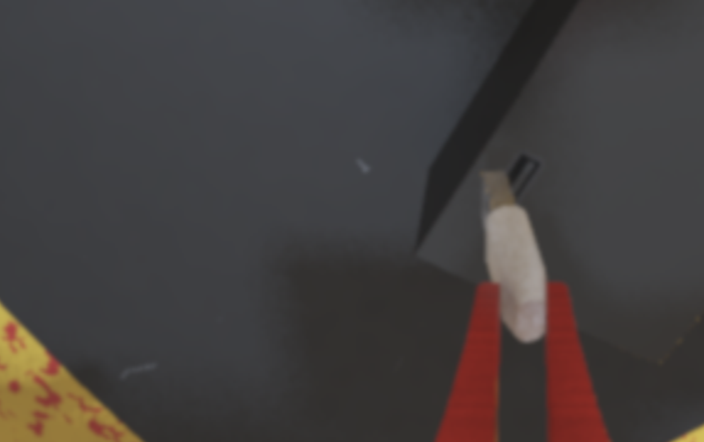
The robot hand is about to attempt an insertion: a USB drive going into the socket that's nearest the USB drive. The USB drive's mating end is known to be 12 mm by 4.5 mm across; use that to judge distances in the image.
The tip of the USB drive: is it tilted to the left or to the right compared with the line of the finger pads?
Left
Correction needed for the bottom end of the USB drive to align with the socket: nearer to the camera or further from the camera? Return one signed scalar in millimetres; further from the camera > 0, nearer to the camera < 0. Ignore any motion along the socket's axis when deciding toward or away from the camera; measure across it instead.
9
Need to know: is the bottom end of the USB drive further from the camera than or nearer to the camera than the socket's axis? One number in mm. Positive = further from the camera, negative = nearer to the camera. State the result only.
-9
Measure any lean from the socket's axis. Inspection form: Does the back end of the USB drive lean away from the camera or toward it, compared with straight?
The back end leans 10° away from the camera.
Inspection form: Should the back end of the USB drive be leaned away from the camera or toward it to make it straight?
The back end should be leaned 10° toward the camera.
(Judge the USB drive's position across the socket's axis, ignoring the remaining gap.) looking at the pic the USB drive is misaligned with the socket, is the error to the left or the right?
to the left
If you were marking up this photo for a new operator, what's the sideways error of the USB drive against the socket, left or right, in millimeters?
Left, 5 mm
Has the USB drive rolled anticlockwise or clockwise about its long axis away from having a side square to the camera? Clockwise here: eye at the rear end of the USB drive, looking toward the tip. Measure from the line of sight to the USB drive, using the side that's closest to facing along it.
Clockwise
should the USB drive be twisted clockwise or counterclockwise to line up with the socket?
clockwise
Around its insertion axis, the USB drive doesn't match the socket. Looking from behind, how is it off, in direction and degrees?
Counter-clockwise by 30°
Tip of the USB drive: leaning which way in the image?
Left
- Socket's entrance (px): (517, 179)
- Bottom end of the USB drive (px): (493, 194)
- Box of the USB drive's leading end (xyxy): [481, 169, 505, 218]
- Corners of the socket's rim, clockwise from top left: (521, 152), (541, 163), (512, 205), (492, 195)
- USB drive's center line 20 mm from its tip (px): (514, 265)
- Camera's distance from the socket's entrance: 21.8 cm
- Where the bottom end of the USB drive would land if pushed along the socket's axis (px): (495, 144)
